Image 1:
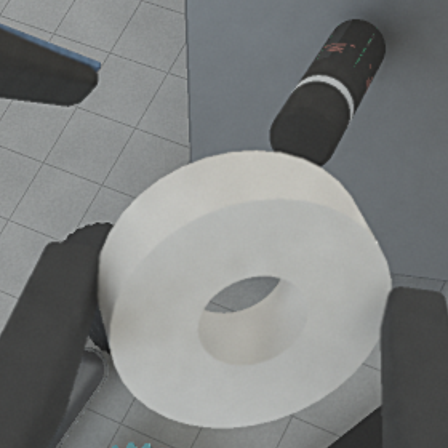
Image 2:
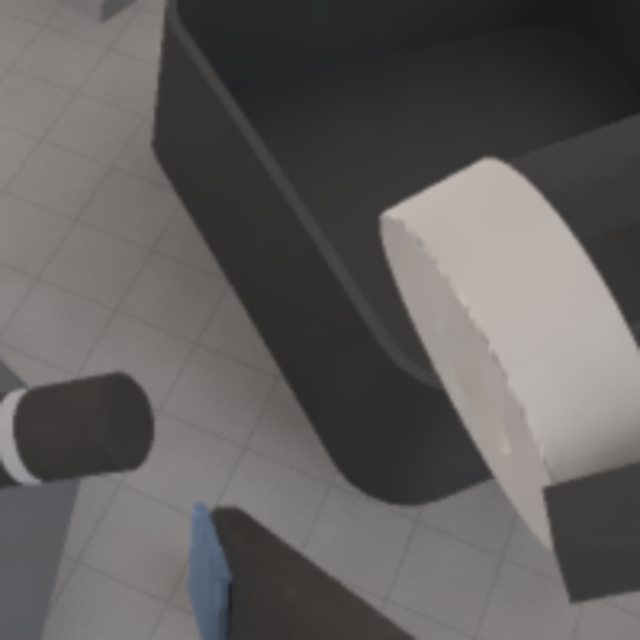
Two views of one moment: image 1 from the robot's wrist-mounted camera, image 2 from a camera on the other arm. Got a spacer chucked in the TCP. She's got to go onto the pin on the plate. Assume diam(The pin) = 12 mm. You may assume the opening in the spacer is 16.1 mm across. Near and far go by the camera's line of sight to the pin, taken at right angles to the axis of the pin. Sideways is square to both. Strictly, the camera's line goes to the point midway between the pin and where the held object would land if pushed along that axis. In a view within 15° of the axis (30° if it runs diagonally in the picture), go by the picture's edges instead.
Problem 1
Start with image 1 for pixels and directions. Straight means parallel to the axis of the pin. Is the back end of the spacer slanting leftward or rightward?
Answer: It slants rightward.
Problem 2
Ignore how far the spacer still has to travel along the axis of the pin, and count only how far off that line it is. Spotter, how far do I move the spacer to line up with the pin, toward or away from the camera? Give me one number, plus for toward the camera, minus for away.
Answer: +3 mm
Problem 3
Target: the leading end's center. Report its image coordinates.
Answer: [232, 270]
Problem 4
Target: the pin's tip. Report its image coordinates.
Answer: [301, 141]
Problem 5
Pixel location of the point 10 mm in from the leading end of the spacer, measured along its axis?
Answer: [249, 311]
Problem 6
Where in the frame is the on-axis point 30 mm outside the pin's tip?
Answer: [255, 217]
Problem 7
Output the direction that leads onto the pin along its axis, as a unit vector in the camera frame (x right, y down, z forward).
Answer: [0.29, -0.55, 0.79]
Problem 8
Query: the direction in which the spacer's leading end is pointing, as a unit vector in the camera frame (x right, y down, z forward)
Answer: [-0.23, -0.65, 0.72]
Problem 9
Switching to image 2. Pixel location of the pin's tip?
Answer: [131, 419]
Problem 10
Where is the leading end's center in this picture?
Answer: [472, 386]
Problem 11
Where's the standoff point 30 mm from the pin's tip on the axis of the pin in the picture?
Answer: [366, 380]
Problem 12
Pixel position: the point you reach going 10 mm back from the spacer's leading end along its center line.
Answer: [552, 342]
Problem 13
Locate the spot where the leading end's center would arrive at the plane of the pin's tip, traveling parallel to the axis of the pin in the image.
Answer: [145, 438]
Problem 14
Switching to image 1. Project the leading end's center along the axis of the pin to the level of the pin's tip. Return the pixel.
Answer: [298, 158]
